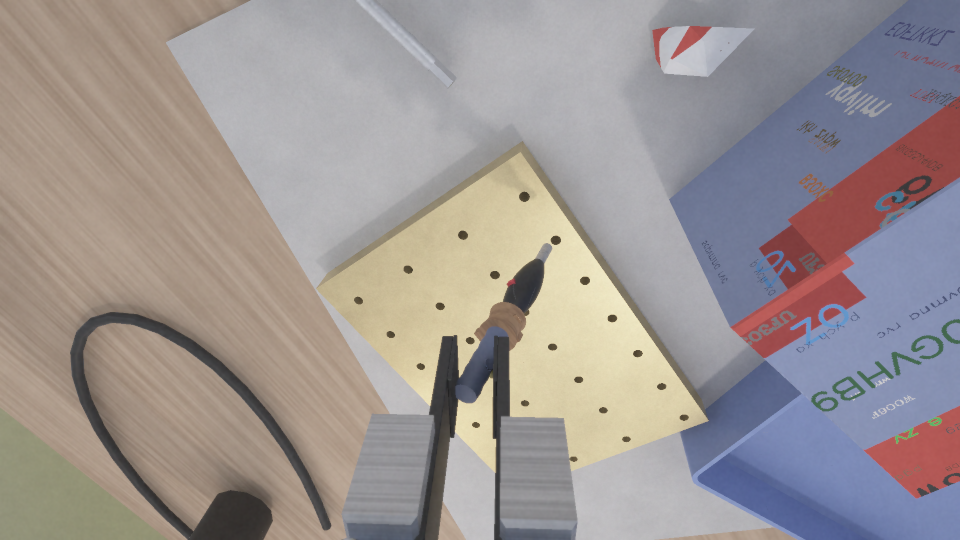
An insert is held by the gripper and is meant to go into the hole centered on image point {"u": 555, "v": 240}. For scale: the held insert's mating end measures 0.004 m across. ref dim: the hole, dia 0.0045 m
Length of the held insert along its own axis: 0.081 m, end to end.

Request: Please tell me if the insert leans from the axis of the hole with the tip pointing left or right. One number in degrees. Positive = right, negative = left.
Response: 15
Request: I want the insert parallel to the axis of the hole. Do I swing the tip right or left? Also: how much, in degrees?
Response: left, 15°
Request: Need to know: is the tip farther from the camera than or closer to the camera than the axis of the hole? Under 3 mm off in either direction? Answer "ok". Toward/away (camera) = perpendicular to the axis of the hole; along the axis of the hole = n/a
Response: closer
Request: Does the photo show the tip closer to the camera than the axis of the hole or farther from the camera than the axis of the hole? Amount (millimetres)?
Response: closer, 8.9 mm
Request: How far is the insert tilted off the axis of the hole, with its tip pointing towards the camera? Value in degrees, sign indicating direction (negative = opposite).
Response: 2
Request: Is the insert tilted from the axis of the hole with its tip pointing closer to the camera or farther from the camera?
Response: closer
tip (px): (547, 247)
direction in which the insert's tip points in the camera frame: [0.37, -0.51, 0.77]
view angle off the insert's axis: 33°
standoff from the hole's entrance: 23.7 mm
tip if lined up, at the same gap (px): (555, 267)
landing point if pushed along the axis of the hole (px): (548, 221)
